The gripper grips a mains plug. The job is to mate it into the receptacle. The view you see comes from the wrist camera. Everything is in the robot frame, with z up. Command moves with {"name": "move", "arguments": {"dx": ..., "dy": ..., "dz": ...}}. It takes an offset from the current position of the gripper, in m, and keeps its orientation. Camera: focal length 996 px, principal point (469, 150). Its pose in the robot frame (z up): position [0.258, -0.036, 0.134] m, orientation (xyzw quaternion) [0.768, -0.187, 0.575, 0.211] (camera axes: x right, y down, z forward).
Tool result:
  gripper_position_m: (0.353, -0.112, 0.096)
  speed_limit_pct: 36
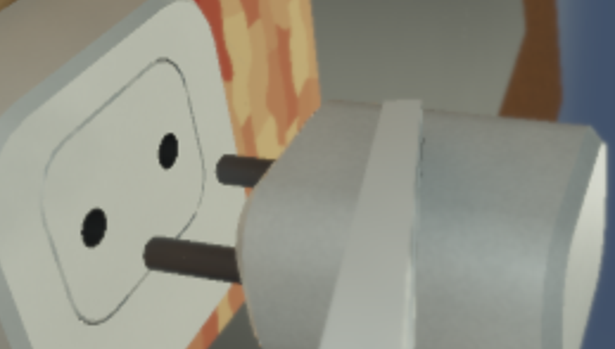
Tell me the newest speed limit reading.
36%

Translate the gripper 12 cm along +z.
{"name": "move", "arguments": {"dx": 0.000, "dy": 0.000, "dz": 0.120}}

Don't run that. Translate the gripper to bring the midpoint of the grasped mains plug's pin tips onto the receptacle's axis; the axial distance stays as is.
{"name": "move", "arguments": {"dx": 0.004, "dy": -0.001, "dz": 0.000}}
